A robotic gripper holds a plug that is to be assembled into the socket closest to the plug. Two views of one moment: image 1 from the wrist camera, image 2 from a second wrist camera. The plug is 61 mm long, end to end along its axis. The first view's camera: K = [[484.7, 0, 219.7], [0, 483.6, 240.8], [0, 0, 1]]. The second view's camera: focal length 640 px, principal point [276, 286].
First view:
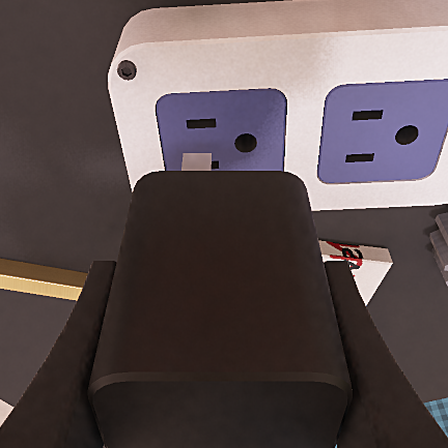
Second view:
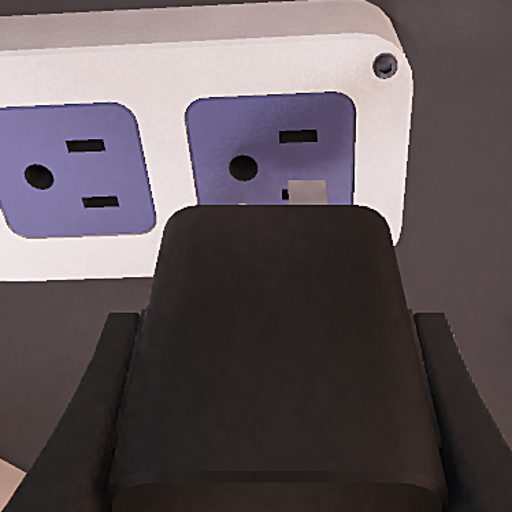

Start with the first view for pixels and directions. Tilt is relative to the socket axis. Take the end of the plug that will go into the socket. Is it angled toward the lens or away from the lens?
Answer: Away from the lens
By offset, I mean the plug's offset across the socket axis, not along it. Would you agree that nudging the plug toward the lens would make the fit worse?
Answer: Yes
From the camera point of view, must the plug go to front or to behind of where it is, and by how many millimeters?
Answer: To behind, 0.8 mm
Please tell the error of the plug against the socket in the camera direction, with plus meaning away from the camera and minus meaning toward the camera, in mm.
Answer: -0.8 mm
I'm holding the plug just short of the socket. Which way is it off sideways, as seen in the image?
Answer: Left.
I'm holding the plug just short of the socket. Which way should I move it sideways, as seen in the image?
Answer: Right.
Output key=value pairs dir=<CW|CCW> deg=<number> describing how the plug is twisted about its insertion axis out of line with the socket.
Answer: dir=CW deg=3
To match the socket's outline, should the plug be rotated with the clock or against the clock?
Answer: against
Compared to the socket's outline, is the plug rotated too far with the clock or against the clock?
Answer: with
